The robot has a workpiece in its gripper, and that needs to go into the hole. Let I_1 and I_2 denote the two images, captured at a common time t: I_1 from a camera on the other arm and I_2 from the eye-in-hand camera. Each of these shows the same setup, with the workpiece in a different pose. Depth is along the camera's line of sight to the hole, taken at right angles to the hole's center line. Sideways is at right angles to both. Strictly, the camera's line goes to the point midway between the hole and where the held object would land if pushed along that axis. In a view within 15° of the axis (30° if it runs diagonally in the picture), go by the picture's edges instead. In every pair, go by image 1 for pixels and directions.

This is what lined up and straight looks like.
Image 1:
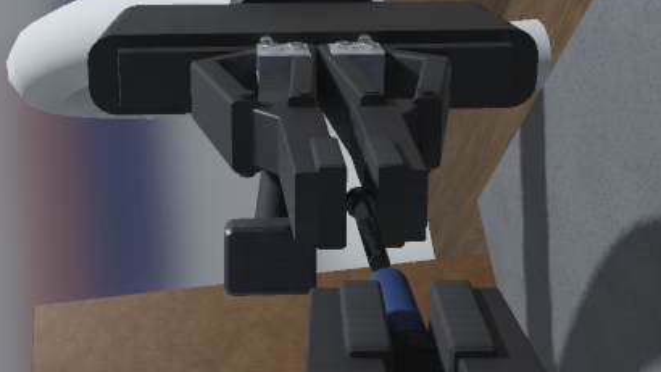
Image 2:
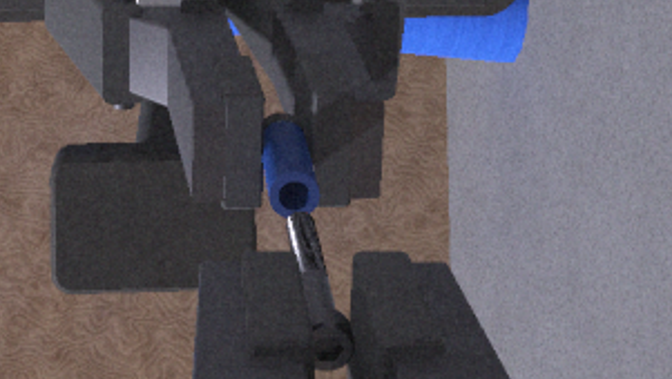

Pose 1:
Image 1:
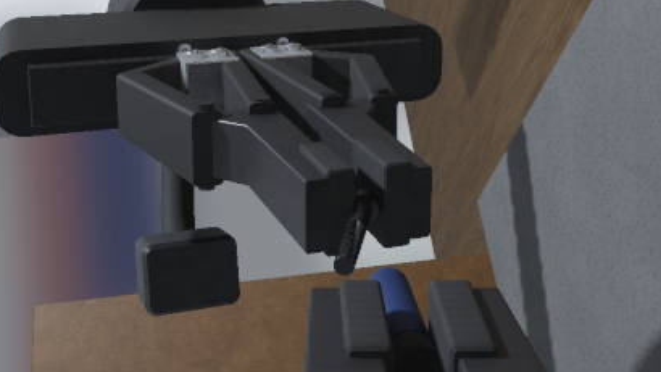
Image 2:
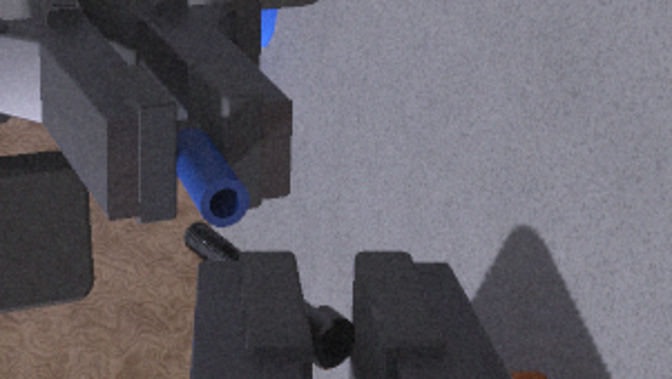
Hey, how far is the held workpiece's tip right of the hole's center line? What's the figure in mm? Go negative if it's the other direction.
-6.4
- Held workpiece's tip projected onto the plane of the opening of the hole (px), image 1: [349, 289]
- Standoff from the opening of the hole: 8.8 mm

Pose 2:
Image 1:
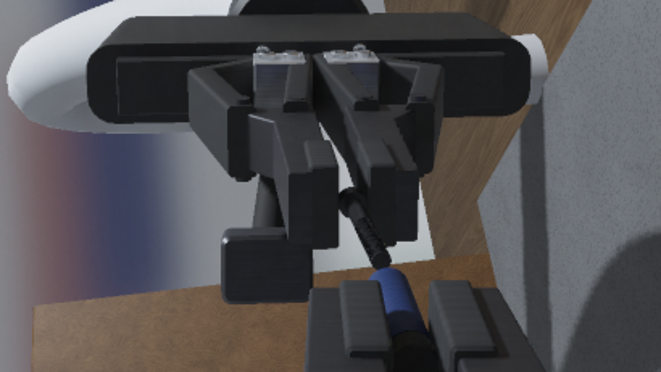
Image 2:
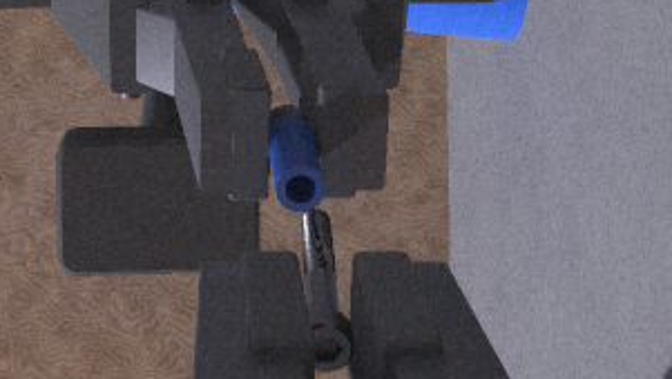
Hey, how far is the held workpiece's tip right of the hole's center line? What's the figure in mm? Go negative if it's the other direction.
0.4
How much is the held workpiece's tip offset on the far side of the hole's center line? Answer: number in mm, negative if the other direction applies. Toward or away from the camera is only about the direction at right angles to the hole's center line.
1.3
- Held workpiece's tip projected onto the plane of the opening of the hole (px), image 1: [392, 293]
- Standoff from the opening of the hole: 12.0 mm

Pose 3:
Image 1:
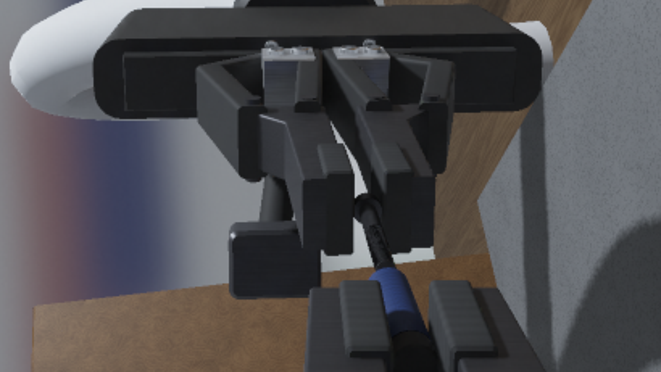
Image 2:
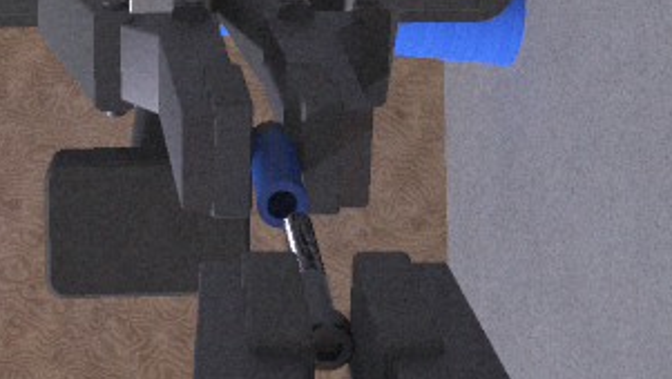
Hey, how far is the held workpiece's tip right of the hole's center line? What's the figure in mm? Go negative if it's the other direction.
0.7
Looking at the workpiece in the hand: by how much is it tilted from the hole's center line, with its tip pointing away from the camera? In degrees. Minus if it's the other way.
0
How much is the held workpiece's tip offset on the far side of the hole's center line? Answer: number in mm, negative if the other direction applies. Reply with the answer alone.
1.8
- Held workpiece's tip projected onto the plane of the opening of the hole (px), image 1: [394, 295]
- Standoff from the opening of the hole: 9.2 mm

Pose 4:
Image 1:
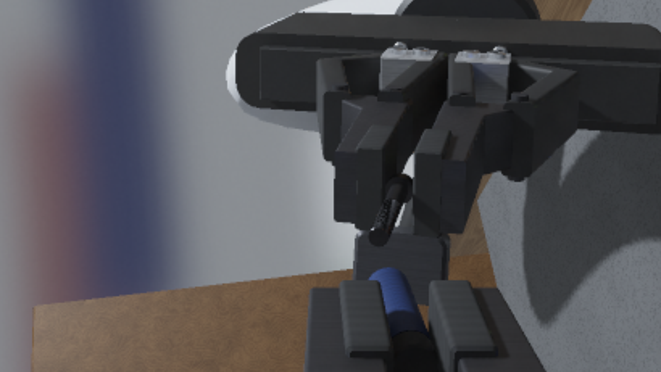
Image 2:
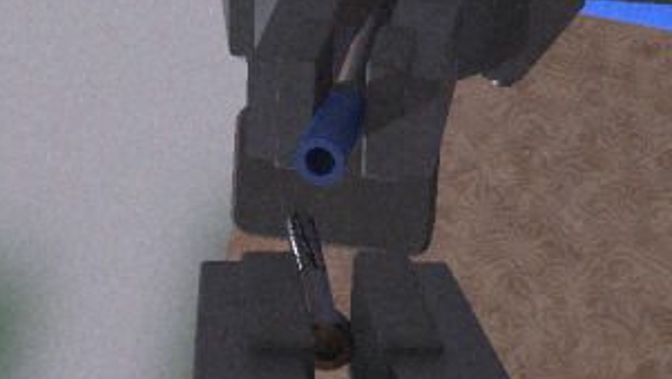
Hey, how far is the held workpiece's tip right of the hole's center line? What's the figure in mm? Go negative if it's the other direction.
1.3
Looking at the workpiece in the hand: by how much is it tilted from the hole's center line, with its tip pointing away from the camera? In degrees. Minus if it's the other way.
-8
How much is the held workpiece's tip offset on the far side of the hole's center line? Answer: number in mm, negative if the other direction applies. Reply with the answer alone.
-2.9
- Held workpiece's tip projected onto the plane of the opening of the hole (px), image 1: [389, 270]
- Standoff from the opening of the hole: 13.2 mm

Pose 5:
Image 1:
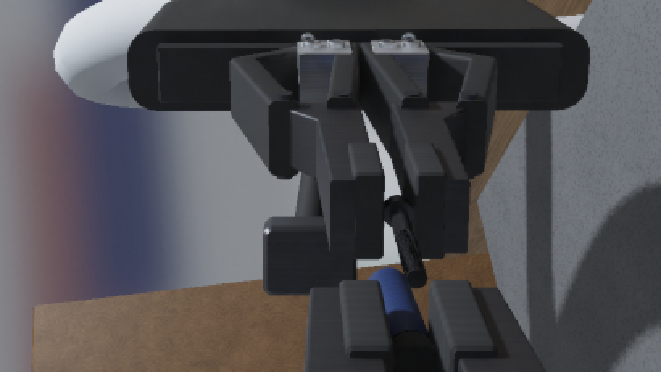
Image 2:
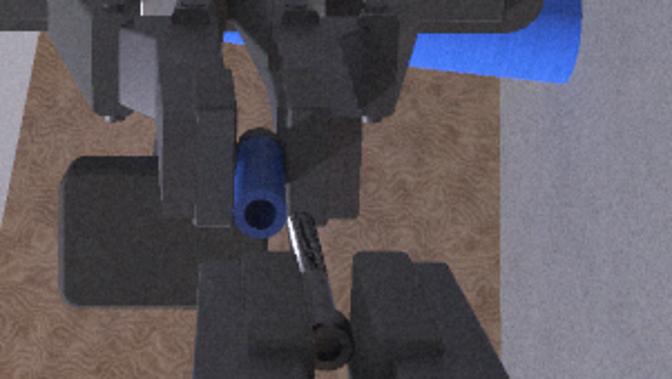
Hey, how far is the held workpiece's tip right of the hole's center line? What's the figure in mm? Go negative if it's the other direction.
5.2
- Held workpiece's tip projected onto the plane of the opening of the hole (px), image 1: [419, 284]
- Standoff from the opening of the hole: 2.0 mm
